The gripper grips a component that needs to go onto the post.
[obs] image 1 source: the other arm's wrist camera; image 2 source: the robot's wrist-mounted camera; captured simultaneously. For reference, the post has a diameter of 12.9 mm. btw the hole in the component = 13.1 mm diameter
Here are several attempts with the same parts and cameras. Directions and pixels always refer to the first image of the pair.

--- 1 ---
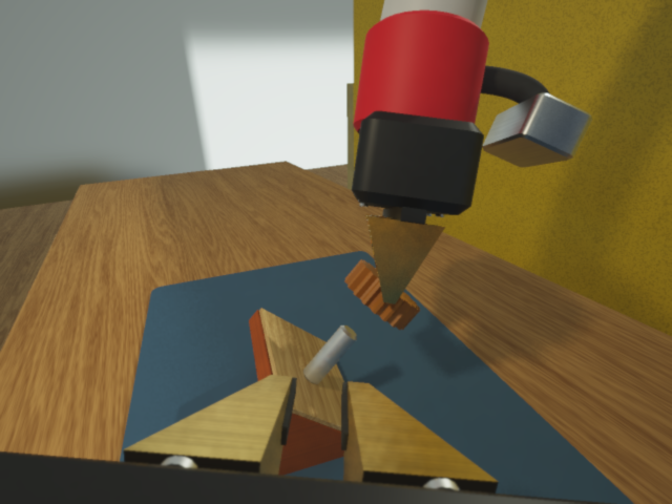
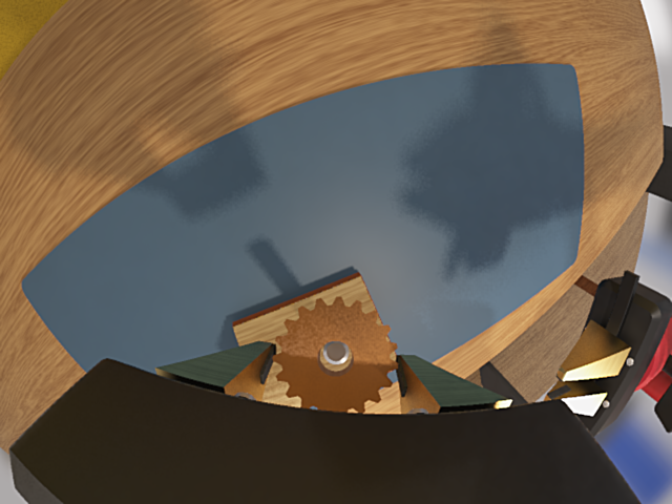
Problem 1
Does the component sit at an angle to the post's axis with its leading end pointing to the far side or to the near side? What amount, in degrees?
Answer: 0°
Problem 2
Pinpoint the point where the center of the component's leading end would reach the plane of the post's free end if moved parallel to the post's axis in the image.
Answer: x=350, y=330
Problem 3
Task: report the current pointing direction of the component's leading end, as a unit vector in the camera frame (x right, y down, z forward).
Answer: [-0.63, 0.77, 0.13]
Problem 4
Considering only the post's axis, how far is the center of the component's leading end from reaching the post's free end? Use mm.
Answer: 22 mm

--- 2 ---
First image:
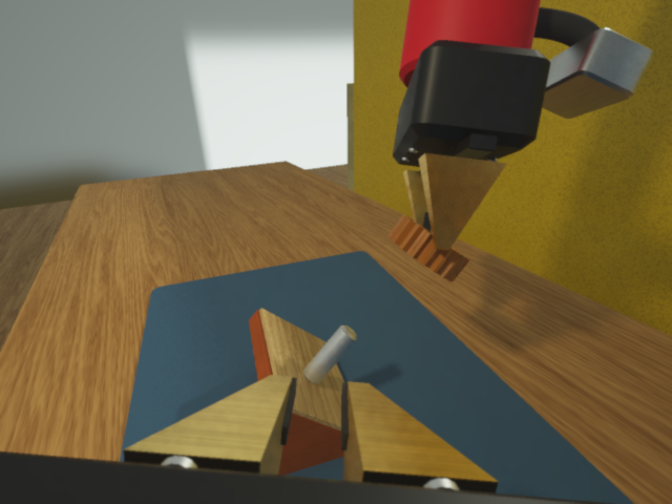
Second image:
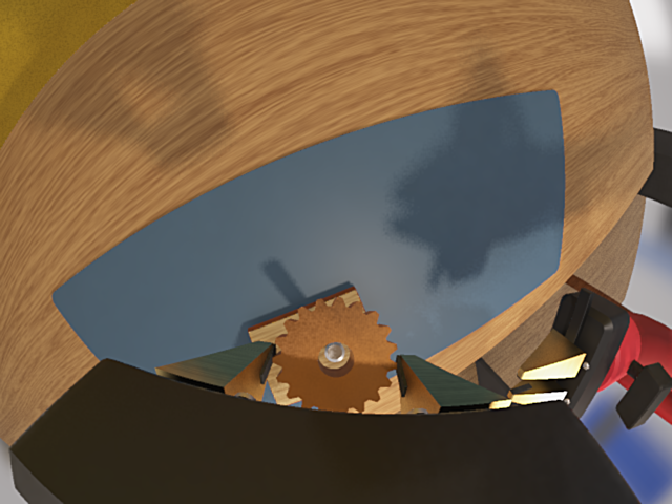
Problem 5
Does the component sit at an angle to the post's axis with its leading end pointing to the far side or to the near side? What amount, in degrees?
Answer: 5° to the far side
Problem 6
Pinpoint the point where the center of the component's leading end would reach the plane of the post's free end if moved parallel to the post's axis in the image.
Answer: x=354, y=333
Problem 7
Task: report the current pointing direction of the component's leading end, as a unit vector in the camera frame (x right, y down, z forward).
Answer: [-0.55, 0.81, 0.21]
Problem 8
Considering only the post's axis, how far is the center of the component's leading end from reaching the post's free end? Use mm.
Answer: 61 mm

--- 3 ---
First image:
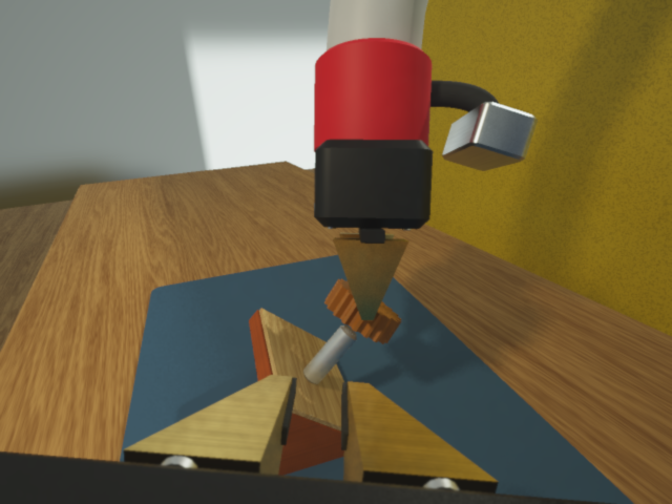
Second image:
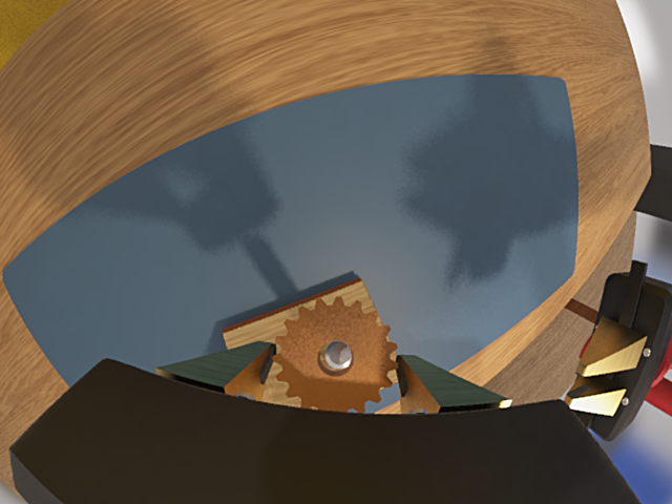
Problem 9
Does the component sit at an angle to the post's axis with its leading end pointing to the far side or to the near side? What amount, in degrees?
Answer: 0°
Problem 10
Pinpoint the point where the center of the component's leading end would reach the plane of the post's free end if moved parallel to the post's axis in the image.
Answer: x=349, y=328
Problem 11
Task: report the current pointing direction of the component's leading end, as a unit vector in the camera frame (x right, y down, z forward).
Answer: [-0.53, 0.84, 0.11]
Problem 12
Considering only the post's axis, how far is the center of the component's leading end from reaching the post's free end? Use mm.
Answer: 7 mm

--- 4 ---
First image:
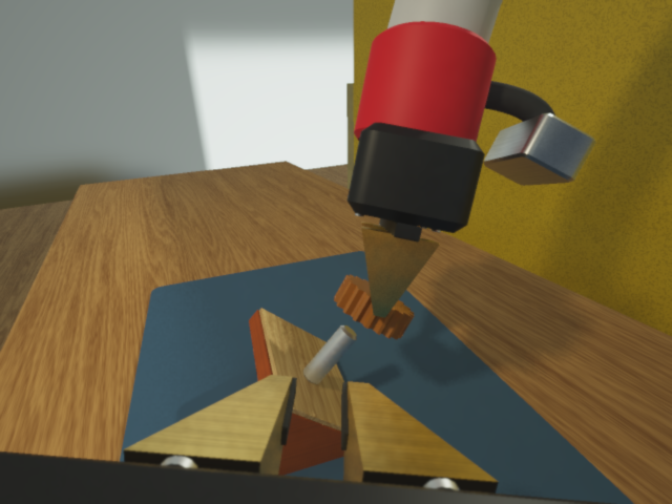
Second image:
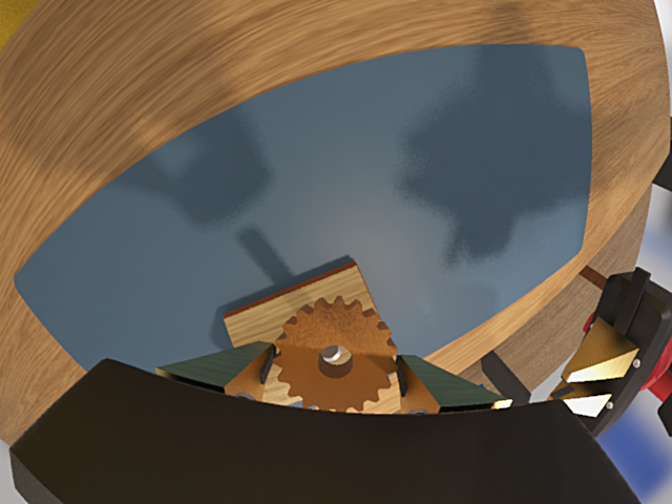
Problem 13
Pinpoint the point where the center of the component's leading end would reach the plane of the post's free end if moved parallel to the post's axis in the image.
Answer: x=352, y=334
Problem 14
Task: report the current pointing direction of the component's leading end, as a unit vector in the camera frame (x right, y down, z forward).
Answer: [-0.48, 0.87, 0.13]
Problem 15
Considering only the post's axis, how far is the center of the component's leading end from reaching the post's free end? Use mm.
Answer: 14 mm

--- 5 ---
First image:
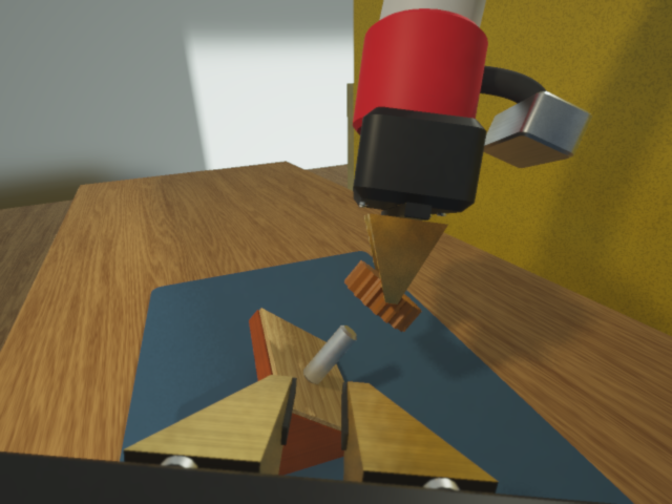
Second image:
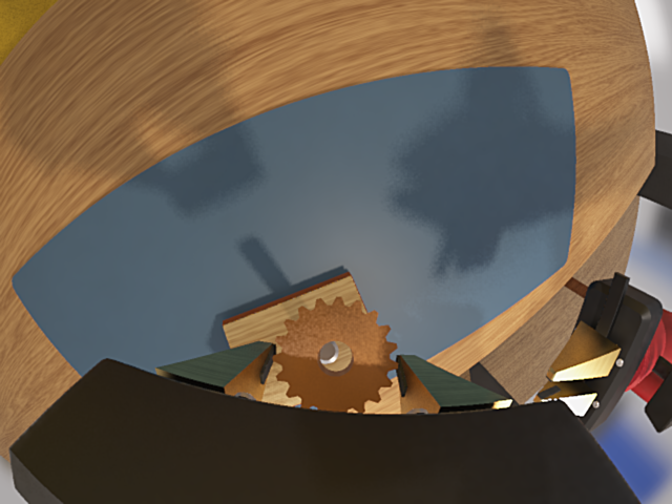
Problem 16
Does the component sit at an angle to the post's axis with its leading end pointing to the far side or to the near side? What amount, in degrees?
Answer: 2° to the near side
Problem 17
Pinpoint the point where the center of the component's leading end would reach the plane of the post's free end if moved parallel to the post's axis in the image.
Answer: x=350, y=333
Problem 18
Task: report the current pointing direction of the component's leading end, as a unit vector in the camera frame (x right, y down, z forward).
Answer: [-0.63, 0.77, 0.10]
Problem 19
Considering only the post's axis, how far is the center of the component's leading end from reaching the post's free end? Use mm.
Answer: 22 mm
